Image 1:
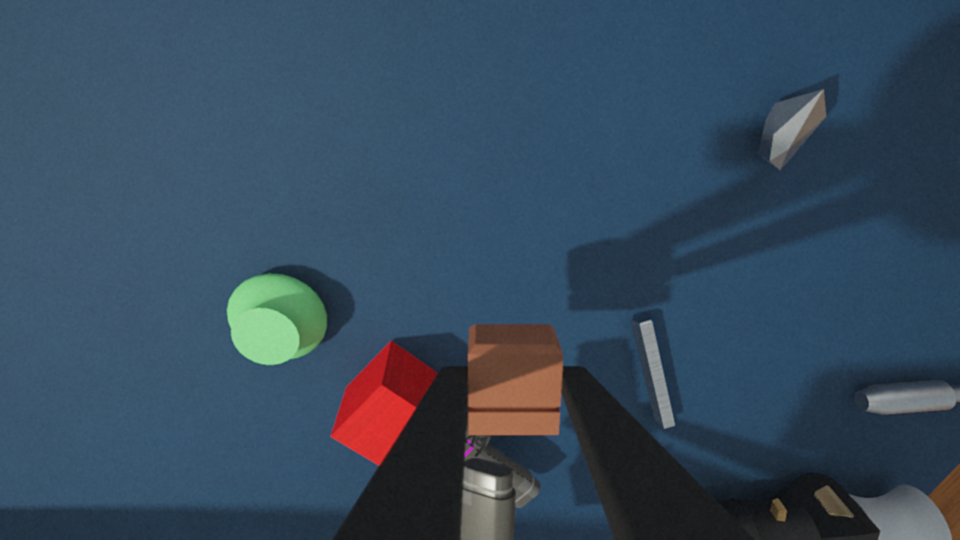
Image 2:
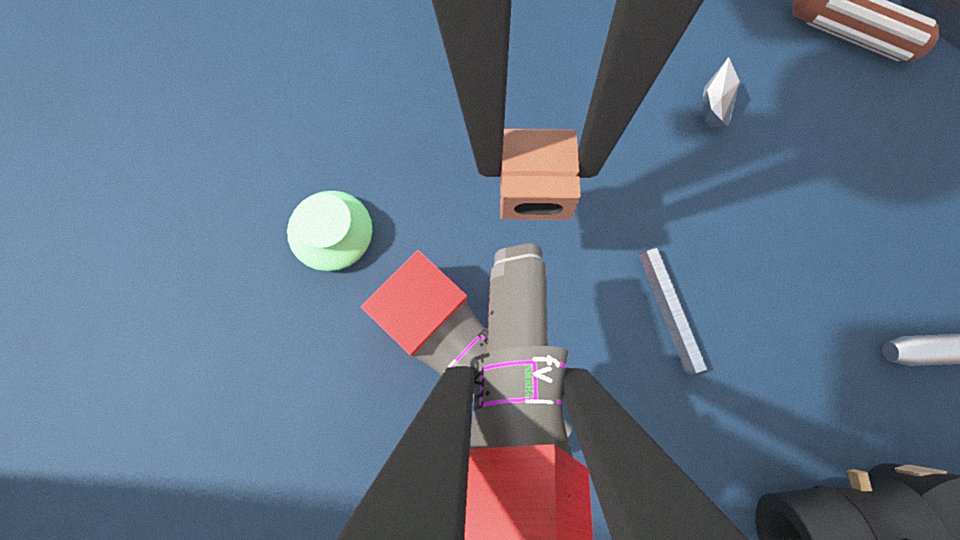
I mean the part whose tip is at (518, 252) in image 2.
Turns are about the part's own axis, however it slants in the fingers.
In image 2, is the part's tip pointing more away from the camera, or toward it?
away

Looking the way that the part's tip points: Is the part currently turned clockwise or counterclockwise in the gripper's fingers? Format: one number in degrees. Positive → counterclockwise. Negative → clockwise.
+25.8

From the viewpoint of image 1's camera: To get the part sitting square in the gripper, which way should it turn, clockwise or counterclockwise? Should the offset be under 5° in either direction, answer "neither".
counterclockwise

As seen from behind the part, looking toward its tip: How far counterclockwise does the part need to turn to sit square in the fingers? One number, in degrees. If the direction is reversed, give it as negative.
-25.8
